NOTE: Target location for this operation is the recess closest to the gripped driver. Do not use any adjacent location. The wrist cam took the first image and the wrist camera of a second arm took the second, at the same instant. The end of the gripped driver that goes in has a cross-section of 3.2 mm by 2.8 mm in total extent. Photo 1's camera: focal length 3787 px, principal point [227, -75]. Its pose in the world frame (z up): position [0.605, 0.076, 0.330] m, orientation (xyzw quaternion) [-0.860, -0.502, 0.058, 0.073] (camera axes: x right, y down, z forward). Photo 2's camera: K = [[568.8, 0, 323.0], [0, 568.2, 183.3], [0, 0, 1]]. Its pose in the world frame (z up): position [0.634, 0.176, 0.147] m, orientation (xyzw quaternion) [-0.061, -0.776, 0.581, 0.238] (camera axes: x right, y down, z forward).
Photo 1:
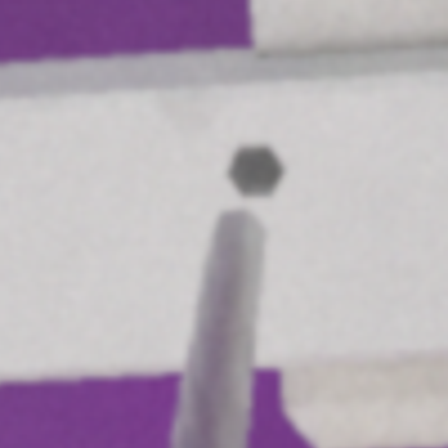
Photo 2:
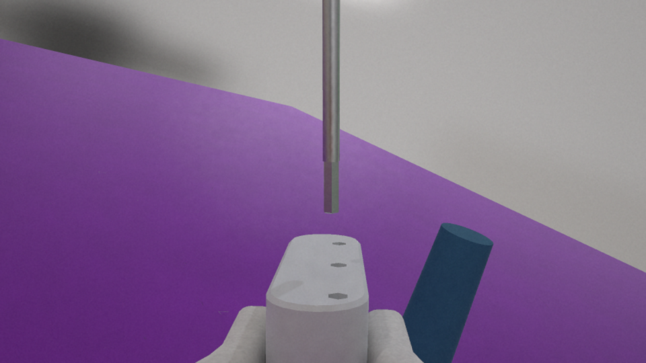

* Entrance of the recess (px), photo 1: [255, 171]
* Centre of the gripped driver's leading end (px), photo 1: [238, 233]
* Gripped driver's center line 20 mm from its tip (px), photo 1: [226, 314]
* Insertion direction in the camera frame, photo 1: [0.11, -0.11, 0.99]
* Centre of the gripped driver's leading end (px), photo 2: [331, 212]
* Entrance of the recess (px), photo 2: [338, 265]
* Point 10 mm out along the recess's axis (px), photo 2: [339, 214]
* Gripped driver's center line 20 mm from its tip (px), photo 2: [331, 108]
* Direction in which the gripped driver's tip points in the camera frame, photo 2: [0.00, 0.98, 0.18]
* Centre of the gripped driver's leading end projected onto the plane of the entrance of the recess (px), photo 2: [330, 264]
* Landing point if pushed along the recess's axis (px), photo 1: [257, 199]
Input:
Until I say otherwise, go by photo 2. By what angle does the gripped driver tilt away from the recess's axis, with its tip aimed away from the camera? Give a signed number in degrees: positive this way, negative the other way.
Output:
5
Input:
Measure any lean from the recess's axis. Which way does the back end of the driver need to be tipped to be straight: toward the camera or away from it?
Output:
The back end needs to be tipped away from the camera.
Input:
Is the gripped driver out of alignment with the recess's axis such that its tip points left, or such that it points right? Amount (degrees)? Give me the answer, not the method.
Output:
1° right
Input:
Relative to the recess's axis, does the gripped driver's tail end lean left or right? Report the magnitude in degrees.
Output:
1° left
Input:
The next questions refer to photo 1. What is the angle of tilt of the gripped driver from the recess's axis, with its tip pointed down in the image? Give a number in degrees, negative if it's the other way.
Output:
-1
